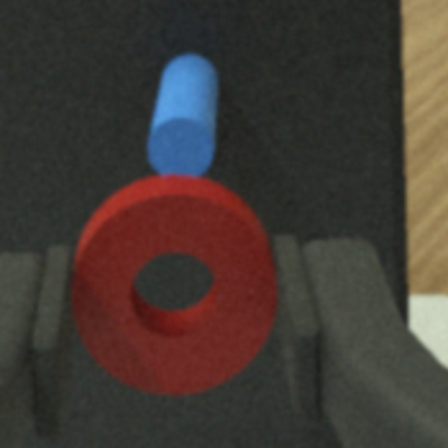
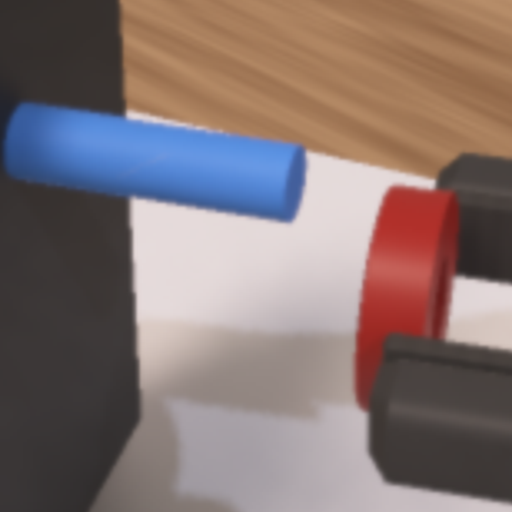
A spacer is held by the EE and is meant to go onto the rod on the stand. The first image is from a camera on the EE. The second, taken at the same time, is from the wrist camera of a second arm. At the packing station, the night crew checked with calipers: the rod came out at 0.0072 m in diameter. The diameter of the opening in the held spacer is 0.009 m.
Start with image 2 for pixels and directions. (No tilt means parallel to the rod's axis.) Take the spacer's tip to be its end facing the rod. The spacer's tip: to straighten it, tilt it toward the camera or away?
Away, by 4°.

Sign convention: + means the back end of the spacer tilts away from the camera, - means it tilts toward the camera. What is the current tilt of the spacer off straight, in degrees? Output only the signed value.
+4

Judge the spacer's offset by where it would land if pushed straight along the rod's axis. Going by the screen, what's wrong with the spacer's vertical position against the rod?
It's low

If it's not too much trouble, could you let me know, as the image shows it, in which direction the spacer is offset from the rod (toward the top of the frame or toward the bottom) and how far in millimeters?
Toward the bottom of the frame, 8.8 mm

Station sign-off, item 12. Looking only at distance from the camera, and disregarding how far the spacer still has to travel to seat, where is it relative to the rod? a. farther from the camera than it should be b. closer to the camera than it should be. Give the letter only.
a
